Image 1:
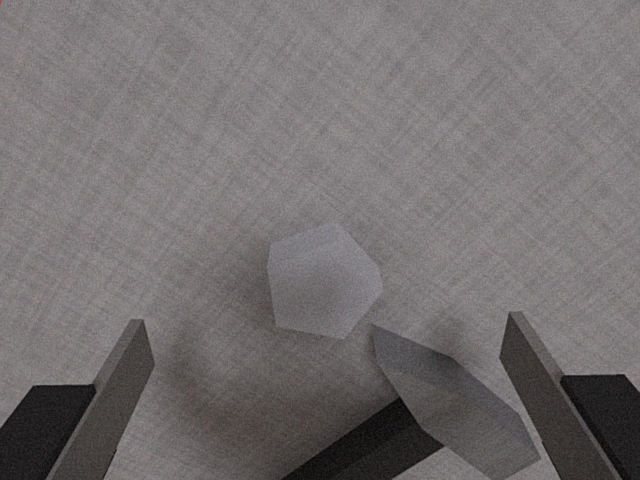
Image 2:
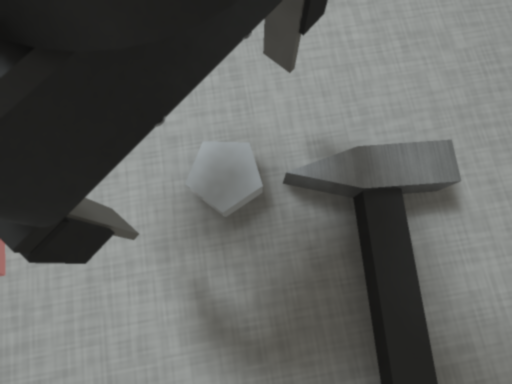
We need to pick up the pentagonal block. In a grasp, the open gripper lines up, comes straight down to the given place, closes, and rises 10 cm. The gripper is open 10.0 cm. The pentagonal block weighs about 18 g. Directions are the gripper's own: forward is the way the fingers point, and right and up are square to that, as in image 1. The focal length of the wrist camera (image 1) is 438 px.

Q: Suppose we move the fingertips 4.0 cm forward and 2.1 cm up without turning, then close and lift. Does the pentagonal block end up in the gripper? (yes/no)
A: no

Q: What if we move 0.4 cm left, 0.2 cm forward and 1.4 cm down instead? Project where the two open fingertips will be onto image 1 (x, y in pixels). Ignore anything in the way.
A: (149, 371) and (478, 364)

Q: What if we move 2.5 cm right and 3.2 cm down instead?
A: (249, 418) and (565, 412)

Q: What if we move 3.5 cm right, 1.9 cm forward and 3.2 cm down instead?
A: (284, 374) and (565, 368)

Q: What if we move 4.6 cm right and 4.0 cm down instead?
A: (316, 434) and (625, 428)
